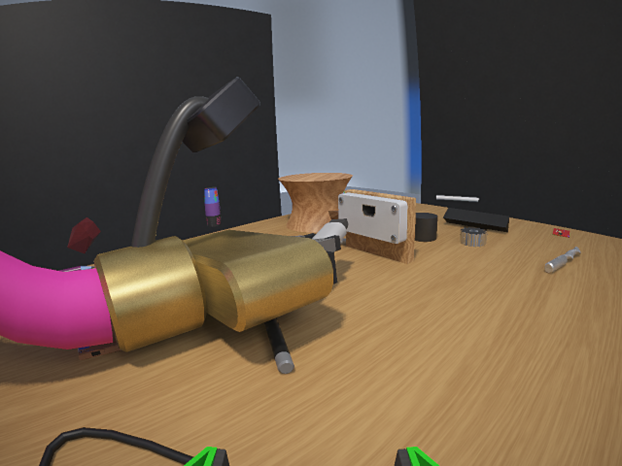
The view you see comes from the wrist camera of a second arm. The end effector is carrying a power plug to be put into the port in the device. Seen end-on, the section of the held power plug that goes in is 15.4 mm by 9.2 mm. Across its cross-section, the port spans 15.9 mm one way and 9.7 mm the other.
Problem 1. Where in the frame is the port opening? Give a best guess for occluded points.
[368, 210]

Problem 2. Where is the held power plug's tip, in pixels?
[340, 223]

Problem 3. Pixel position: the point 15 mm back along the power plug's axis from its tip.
[333, 232]

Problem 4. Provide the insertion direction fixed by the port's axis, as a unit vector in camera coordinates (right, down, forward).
[0.77, -0.22, 0.60]

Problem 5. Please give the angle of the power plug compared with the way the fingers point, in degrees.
25

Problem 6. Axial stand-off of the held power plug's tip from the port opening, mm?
39.7 mm

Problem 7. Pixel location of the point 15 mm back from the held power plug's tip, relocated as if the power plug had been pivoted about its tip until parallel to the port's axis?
[327, 226]

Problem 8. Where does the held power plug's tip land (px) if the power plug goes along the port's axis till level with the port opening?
[371, 215]

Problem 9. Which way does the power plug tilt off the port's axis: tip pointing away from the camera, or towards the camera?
away

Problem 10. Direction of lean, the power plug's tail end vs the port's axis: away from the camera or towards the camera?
towards

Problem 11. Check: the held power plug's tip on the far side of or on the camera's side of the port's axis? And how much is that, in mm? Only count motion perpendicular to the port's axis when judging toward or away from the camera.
1.2 mm to the camera's side

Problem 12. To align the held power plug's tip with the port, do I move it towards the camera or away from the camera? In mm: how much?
1.2 mm away
